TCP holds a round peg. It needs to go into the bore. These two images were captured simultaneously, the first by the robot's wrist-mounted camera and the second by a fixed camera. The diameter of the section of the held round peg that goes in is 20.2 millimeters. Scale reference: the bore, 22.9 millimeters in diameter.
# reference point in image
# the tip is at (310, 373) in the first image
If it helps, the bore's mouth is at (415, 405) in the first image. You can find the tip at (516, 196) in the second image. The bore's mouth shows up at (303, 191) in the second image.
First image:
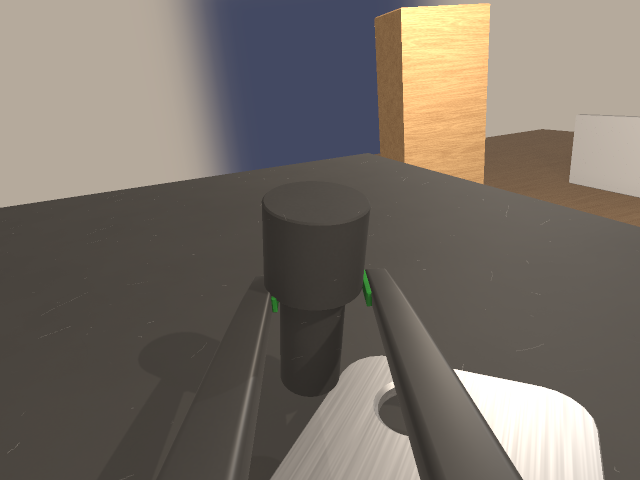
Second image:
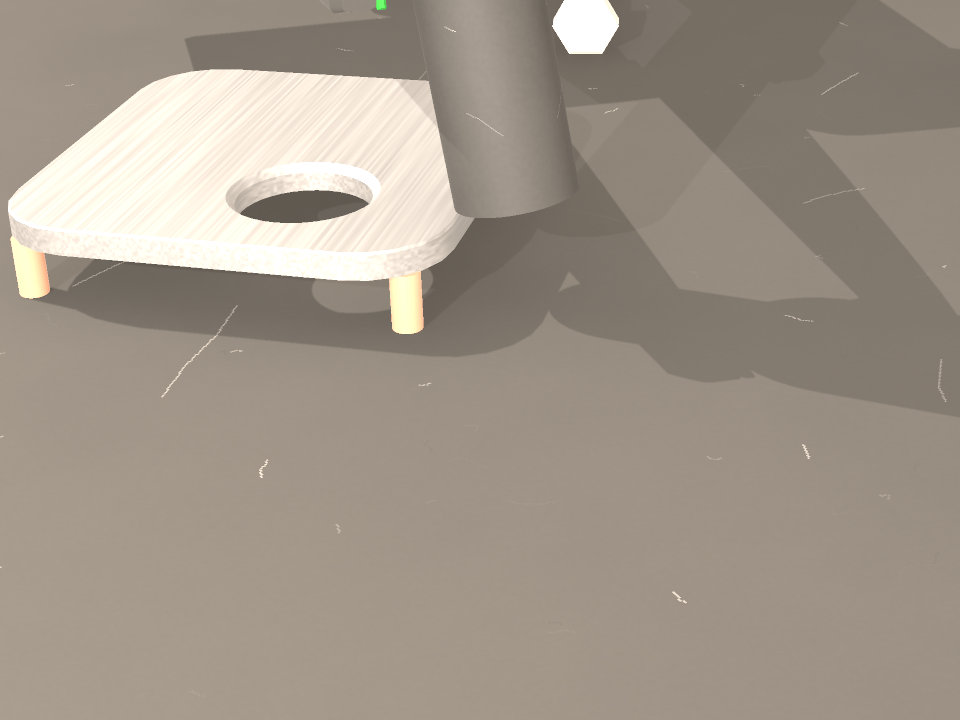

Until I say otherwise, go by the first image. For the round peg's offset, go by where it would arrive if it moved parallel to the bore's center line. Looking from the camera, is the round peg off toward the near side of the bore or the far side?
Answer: Far side

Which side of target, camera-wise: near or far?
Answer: Far.

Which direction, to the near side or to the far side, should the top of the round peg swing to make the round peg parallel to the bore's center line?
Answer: far side

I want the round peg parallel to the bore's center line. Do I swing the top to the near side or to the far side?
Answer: far side

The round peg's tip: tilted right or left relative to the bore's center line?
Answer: left

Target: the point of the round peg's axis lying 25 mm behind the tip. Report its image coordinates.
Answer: (312, 315)

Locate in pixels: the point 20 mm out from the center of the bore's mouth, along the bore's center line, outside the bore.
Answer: (414, 349)

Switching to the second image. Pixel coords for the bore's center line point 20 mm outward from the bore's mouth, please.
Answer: (293, 75)

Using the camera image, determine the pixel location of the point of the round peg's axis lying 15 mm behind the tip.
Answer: (499, 105)

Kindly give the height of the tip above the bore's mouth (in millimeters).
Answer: 2.1

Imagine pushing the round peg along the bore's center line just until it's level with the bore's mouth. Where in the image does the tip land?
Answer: (517, 208)

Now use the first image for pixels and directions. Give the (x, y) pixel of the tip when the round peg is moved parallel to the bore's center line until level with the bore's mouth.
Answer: (310, 378)
